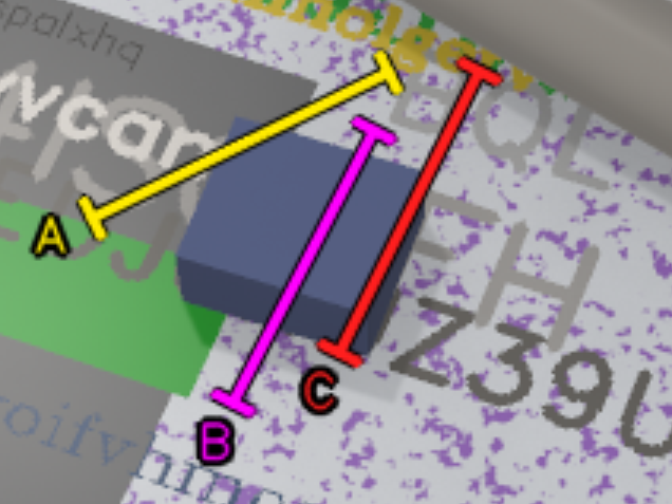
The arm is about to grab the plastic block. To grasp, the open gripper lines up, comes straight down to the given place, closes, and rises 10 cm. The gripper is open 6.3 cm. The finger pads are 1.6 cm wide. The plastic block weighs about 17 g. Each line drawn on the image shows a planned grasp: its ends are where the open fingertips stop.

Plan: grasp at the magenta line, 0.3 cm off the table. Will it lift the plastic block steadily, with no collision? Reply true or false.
true
